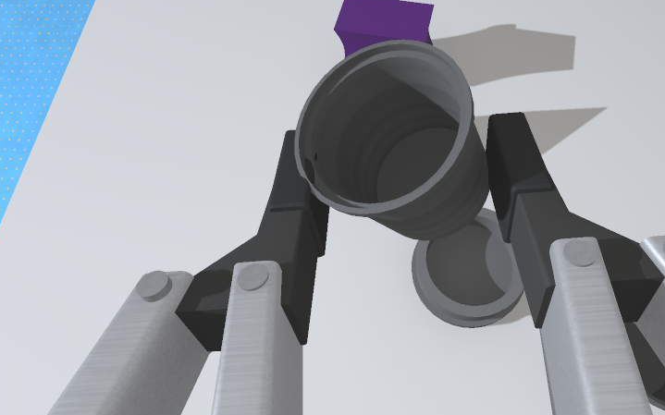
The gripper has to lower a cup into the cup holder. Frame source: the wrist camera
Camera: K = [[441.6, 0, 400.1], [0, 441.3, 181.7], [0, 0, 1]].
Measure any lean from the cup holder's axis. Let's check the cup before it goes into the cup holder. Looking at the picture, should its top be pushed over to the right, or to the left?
Right
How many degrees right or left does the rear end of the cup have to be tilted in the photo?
19° right.
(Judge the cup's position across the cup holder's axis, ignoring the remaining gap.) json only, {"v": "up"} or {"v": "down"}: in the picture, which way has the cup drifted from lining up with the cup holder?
{"v": "up"}
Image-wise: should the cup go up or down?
Down
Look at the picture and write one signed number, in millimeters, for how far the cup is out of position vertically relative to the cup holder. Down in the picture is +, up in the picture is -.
-2.9 mm
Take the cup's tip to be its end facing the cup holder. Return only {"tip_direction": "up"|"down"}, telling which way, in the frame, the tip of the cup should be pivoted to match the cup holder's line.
{"tip_direction": "down"}
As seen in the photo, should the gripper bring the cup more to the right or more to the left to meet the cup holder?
It should bring it more to the right.
